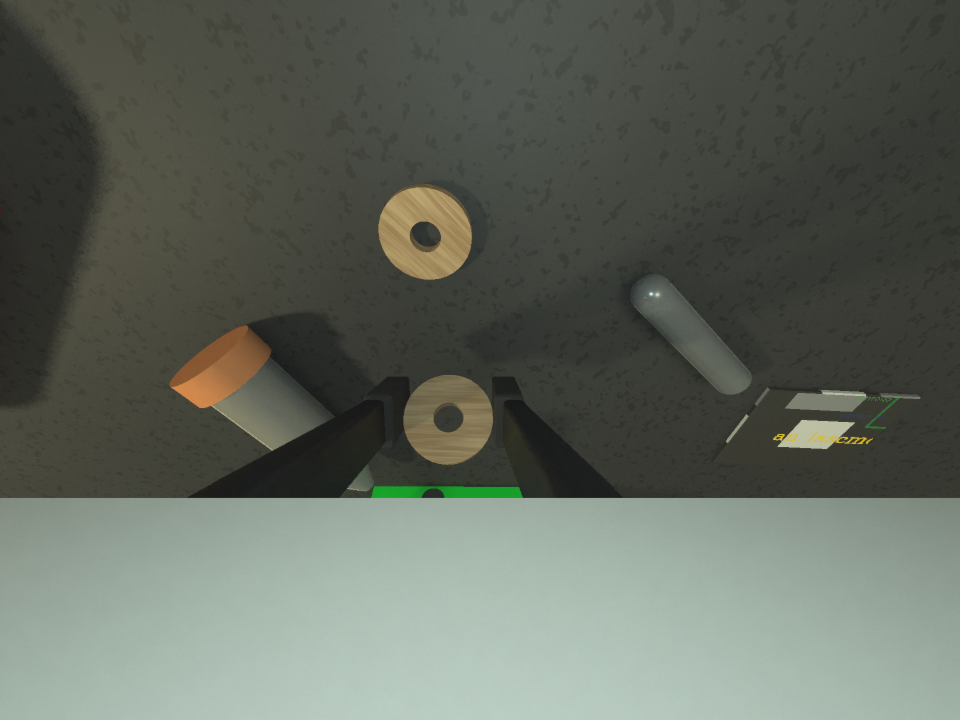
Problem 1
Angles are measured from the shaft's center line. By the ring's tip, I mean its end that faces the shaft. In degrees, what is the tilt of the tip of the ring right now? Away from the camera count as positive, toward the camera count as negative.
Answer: +30°

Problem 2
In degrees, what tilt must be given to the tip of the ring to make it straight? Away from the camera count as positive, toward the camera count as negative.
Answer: -30°

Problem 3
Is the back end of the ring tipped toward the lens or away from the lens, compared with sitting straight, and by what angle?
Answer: Toward the lens, 30°

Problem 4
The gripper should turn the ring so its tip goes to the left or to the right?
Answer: So the tip goes to the left.

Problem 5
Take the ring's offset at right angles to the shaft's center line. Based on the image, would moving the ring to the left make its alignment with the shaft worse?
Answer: No

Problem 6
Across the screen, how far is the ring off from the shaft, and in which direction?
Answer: 9 mm to the right

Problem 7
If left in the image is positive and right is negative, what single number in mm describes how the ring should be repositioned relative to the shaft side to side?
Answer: +9 mm

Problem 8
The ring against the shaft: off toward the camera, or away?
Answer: away
